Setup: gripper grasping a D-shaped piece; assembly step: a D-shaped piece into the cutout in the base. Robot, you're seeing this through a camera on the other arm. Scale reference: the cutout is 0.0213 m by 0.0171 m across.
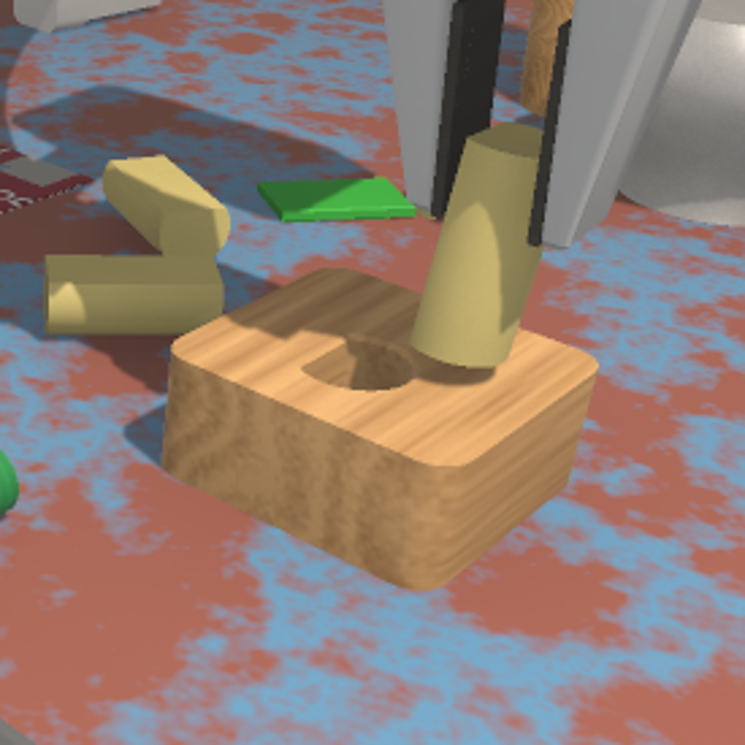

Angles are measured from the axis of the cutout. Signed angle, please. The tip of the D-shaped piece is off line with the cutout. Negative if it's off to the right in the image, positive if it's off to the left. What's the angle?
5°
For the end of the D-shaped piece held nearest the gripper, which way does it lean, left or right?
right
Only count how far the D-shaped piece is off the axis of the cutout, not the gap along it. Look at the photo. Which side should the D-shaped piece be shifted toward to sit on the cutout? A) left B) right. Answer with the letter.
A
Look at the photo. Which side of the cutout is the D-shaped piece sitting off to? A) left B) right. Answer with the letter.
B
